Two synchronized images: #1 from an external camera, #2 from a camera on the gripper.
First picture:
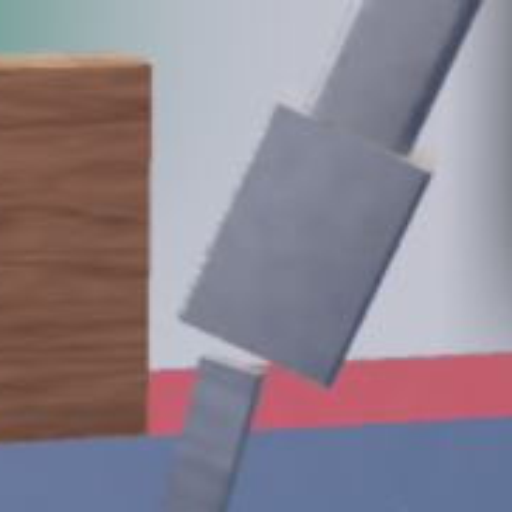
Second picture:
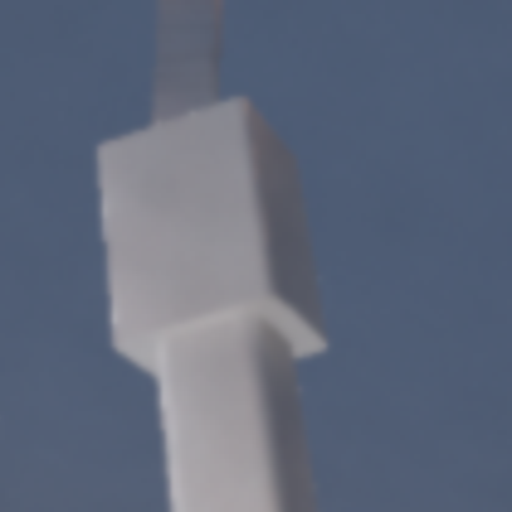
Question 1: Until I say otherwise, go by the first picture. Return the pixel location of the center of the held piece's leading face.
(258, 340)
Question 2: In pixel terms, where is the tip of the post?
(233, 363)
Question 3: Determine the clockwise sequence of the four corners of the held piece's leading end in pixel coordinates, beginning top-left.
(190, 292), (340, 362), (329, 391), (174, 318)
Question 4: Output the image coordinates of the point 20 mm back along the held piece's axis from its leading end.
(341, 164)
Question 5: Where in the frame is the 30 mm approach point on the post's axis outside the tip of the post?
(311, 82)
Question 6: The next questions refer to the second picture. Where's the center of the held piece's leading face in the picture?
(200, 153)
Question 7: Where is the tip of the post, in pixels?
(185, 131)
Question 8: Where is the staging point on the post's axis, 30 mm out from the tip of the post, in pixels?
(173, 384)
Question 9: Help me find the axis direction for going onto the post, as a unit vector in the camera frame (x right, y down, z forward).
[-0.05, -0.94, 0.35]
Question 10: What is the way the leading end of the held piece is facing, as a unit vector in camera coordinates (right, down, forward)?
[-0.21, -0.90, 0.39]
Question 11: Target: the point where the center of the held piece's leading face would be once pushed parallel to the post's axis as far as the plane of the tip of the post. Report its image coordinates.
(201, 129)
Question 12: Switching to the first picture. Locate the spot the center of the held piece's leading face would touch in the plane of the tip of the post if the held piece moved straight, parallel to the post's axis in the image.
(250, 368)
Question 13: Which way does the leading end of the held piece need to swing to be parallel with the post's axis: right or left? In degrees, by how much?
9° right
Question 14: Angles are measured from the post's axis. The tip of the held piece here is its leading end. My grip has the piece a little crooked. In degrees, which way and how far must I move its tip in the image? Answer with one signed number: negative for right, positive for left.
-9°
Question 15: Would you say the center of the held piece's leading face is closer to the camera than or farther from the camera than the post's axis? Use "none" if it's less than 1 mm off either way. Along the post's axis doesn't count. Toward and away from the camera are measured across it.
none
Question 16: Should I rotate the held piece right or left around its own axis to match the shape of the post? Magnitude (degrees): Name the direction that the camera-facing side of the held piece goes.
13° left
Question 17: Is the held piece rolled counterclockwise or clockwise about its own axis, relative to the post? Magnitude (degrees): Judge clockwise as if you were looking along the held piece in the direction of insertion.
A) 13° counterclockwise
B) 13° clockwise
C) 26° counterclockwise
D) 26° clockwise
A
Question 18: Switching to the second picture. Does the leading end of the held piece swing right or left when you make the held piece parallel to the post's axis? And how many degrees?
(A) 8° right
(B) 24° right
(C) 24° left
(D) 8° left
A
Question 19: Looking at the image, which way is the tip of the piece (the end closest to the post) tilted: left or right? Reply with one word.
left
